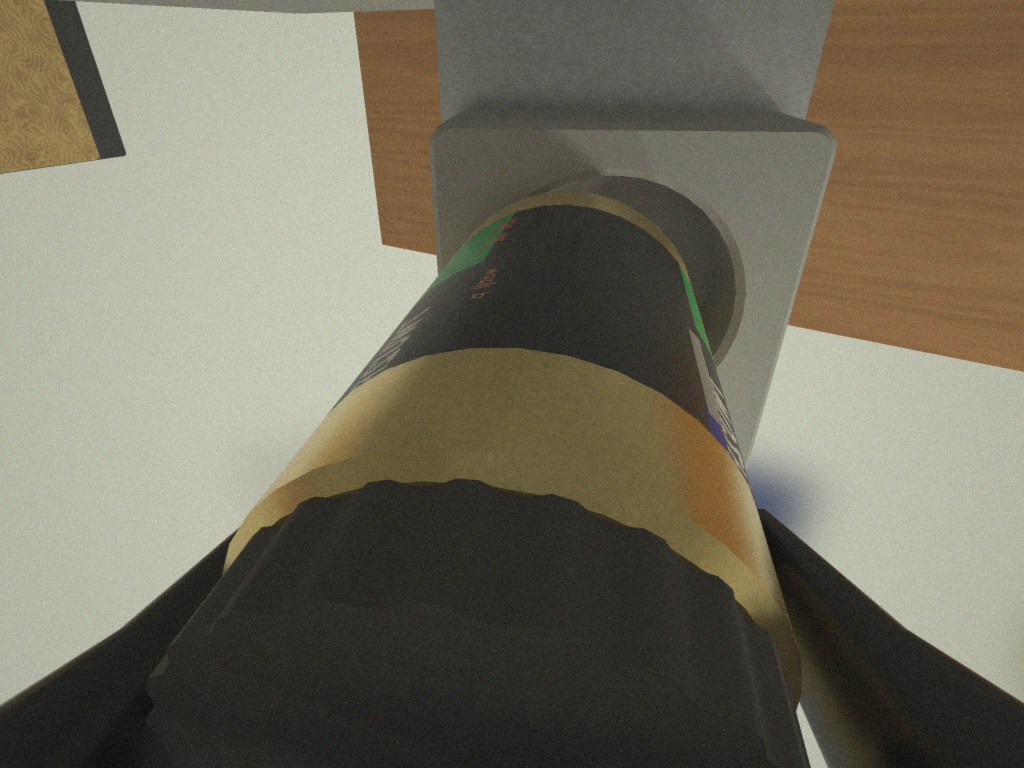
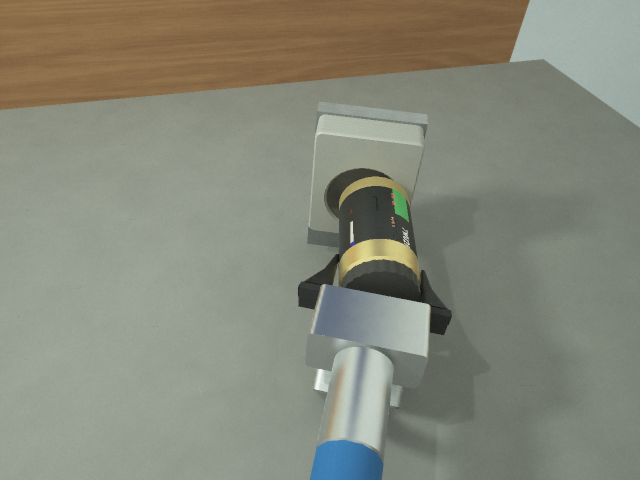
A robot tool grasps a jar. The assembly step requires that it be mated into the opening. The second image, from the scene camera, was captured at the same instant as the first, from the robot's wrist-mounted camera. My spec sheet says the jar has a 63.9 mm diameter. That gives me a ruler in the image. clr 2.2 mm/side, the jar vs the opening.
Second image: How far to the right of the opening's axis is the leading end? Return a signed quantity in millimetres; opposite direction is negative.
10.0
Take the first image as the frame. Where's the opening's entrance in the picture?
(603, 311)
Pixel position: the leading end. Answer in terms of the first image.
(566, 314)
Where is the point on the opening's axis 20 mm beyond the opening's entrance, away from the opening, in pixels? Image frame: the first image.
(608, 345)
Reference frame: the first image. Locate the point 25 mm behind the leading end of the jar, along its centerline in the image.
(556, 359)
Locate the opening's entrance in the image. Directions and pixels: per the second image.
(362, 200)
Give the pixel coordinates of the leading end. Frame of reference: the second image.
(373, 203)
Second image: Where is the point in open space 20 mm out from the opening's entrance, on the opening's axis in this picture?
(361, 214)
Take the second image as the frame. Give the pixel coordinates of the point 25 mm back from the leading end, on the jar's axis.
(374, 221)
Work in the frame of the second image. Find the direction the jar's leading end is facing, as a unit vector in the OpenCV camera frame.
[0.03, -0.68, 0.73]
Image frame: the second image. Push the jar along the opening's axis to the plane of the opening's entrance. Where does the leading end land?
(373, 201)
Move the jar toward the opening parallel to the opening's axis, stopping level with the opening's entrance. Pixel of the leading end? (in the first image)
(566, 310)
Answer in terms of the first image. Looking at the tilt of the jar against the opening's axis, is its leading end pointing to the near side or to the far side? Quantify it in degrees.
1° to the far side
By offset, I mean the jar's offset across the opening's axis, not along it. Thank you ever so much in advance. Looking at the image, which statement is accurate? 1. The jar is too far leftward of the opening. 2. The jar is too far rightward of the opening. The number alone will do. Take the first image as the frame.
1
